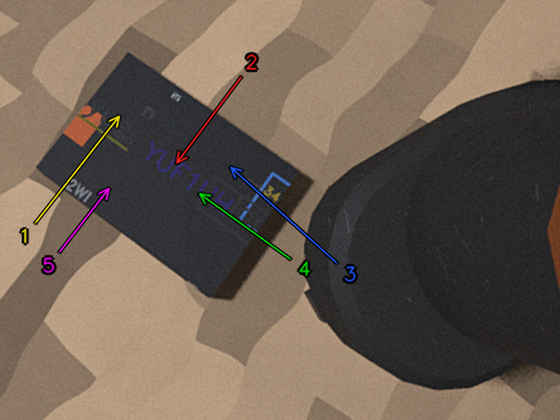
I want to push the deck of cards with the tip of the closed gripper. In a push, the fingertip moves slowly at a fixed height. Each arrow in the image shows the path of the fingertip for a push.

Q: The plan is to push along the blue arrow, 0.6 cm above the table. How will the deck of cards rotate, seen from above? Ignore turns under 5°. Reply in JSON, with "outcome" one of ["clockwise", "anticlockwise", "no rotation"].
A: {"outcome": "anticlockwise"}
